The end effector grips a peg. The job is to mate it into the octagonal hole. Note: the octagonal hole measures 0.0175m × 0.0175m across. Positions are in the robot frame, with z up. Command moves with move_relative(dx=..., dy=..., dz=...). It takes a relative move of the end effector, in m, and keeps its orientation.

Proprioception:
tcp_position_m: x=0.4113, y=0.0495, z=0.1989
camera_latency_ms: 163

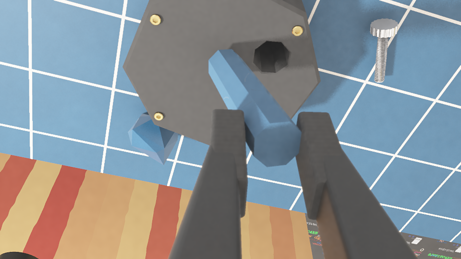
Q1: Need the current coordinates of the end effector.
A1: x=0.4113, y=0.0495, z=0.1989
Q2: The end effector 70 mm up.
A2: move_relative(dx=0.0000, dy=0.0000, dz=0.0700)
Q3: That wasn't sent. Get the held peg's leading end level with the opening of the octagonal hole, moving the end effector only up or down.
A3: move_relative(dx=0.0000, dy=0.0000, dz=-0.0086)
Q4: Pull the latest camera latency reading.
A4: 163 ms
